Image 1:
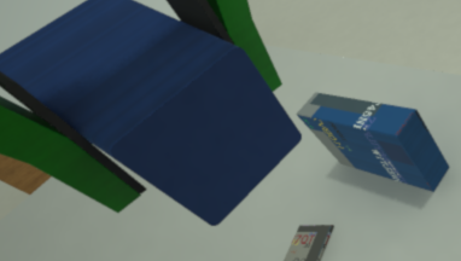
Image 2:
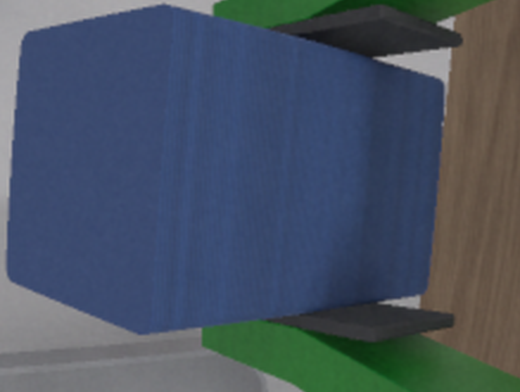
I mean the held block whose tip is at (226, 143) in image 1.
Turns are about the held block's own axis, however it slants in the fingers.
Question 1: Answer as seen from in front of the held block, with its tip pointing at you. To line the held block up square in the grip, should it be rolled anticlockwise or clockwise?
clockwise

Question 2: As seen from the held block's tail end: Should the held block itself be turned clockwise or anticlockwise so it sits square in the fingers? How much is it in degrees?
anticlockwise, 4.3°

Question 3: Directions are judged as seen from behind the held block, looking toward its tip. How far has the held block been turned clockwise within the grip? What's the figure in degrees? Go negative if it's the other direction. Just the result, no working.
4.3

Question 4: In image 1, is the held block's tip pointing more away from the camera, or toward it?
toward

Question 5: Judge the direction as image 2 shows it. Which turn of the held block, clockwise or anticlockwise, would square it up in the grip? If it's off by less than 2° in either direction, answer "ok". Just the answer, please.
anticlockwise
